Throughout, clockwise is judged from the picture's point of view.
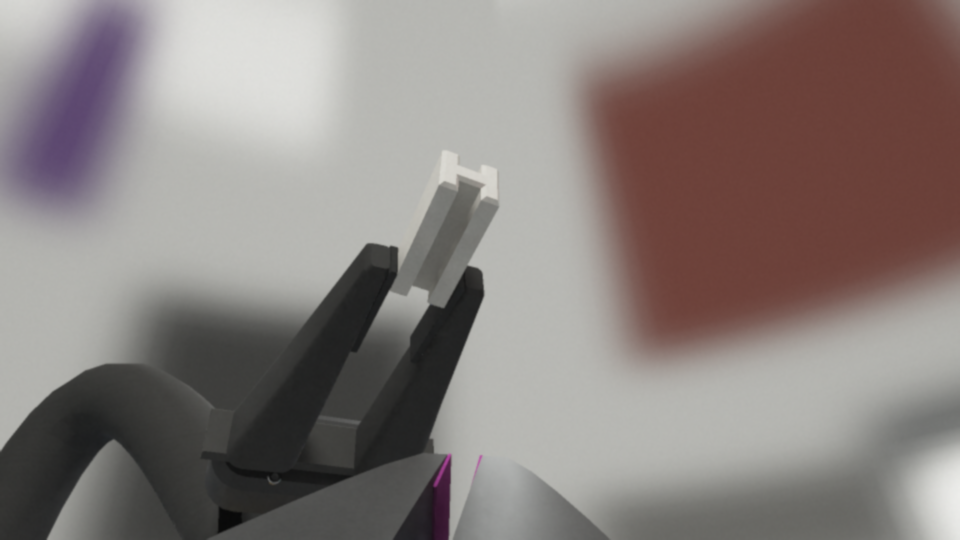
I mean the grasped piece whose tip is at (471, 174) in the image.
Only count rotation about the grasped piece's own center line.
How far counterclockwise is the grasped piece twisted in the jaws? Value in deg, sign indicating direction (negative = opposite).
-7

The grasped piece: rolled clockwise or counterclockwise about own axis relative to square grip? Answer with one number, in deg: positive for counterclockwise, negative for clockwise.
-7
